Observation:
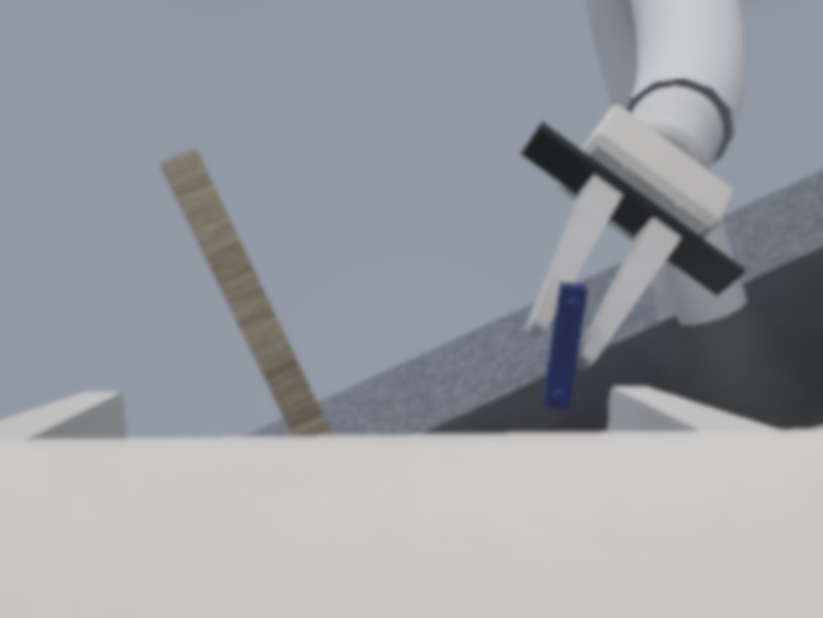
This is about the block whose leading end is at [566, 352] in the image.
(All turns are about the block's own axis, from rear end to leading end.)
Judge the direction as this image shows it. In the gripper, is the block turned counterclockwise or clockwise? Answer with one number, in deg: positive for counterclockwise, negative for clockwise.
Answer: 29
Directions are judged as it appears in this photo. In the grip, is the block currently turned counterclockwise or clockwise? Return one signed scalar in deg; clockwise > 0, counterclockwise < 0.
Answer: -29
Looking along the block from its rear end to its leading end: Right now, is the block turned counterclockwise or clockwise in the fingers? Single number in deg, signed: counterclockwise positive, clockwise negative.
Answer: -29
